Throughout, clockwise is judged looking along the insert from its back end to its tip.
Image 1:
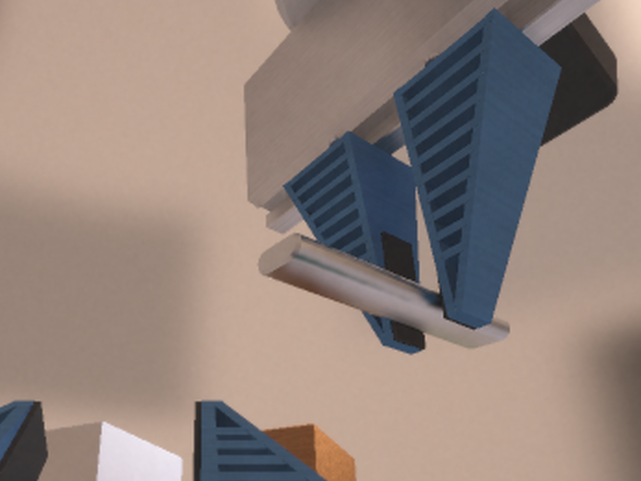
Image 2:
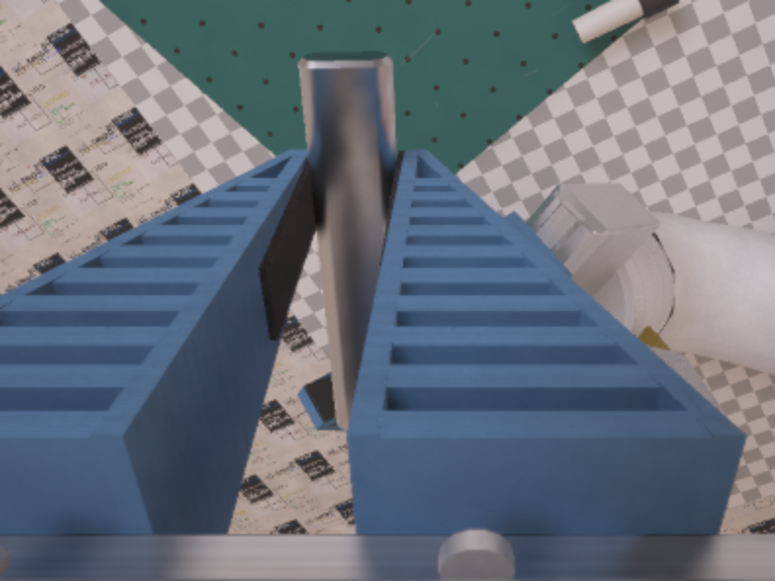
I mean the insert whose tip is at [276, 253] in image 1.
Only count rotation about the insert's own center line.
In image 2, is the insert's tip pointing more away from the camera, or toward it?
away
